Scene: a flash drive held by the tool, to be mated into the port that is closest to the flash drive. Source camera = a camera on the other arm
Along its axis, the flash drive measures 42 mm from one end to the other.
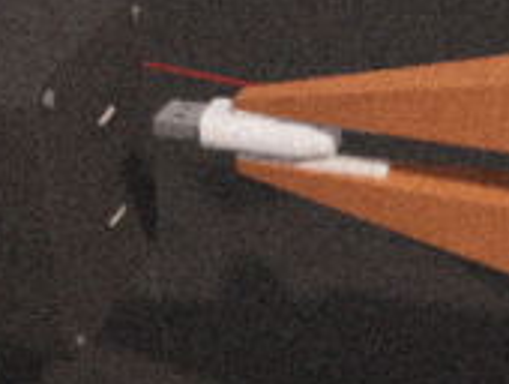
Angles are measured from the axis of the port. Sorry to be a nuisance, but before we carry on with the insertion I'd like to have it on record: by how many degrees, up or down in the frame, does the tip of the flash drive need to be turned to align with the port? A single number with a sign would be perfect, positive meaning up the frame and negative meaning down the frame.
-2°
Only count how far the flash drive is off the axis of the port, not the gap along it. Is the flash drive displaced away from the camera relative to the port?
No
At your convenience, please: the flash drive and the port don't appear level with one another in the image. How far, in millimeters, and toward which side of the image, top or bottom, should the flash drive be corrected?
Toward the bottom, 2 mm
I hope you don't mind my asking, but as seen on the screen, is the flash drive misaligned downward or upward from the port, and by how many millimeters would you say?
Upward, 2 mm
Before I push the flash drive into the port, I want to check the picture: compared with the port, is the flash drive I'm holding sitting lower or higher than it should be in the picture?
higher
